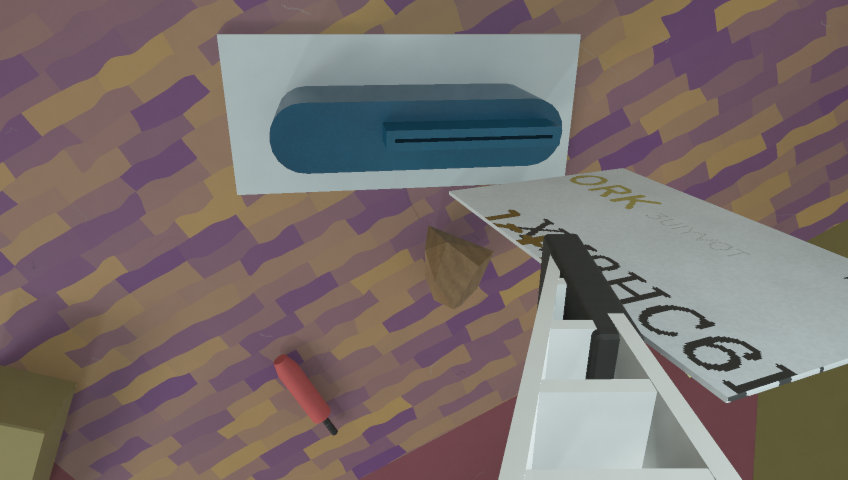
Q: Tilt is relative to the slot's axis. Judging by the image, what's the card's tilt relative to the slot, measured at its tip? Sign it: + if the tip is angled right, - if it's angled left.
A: -12.5°
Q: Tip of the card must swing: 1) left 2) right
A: 2
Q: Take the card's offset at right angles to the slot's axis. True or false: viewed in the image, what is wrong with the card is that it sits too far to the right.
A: True
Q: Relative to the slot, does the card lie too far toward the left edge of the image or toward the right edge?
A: It lies too far toward the right edge.
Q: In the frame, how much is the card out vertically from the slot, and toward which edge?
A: 1.1 mm, toward the bottom edge
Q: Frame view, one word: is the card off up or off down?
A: down
